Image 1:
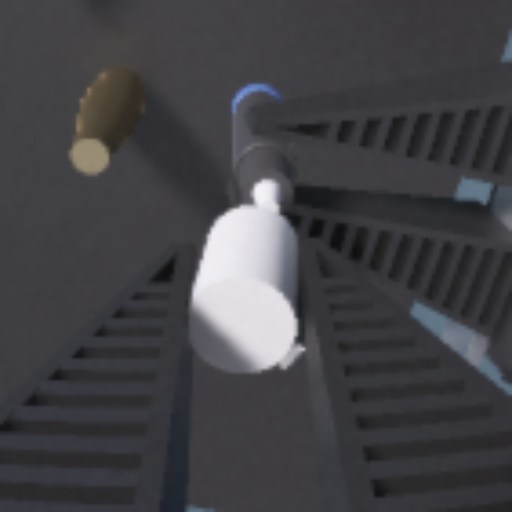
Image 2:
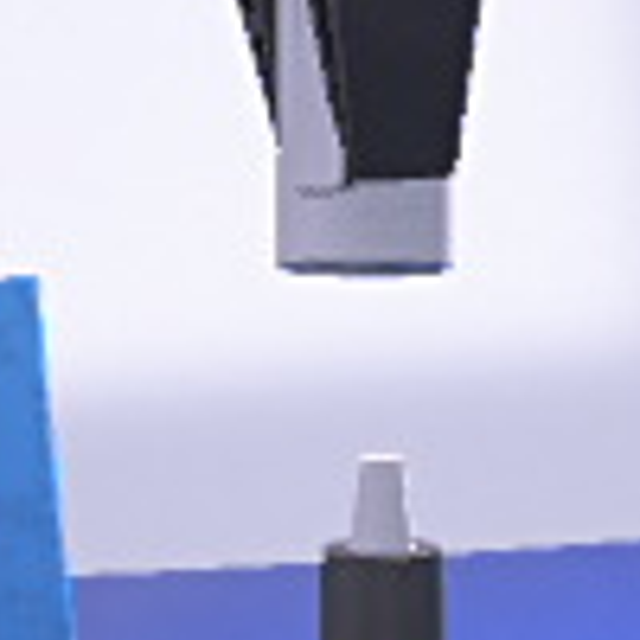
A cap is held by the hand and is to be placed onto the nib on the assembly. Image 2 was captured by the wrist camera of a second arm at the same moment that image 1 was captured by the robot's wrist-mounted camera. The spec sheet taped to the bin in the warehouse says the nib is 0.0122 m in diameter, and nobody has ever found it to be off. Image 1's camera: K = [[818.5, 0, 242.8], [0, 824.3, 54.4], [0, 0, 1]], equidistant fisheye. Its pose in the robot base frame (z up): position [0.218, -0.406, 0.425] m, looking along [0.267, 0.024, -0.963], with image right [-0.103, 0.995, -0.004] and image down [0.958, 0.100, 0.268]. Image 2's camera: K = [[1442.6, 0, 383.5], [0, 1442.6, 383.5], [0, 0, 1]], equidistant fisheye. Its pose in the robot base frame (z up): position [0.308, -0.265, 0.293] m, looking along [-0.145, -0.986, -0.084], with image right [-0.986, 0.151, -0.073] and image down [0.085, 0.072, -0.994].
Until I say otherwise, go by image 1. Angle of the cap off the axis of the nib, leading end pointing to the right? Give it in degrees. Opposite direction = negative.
4.7
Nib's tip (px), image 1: (269, 209)
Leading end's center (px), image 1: (252, 247)
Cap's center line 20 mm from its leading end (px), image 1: (245, 296)
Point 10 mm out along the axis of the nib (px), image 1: (271, 228)
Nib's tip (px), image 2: (381, 456)
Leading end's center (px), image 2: (364, 270)
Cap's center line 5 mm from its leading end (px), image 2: (365, 216)
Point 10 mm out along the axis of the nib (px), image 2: (381, 346)
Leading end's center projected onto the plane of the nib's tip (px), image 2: (364, 451)
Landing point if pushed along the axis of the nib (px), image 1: (251, 212)
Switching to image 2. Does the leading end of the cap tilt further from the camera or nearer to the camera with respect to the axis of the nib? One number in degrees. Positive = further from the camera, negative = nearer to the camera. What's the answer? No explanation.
-5.1
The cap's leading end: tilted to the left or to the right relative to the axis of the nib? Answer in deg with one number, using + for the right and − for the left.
-0.4
